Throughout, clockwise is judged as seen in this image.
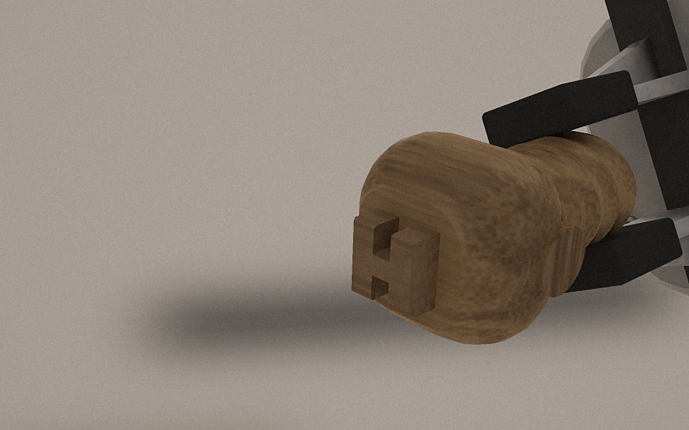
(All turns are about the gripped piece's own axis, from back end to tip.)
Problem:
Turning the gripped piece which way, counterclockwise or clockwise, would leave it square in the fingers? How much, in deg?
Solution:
29 degrees counterclockwise
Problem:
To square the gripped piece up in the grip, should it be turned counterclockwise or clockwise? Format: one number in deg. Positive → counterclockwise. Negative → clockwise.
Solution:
29
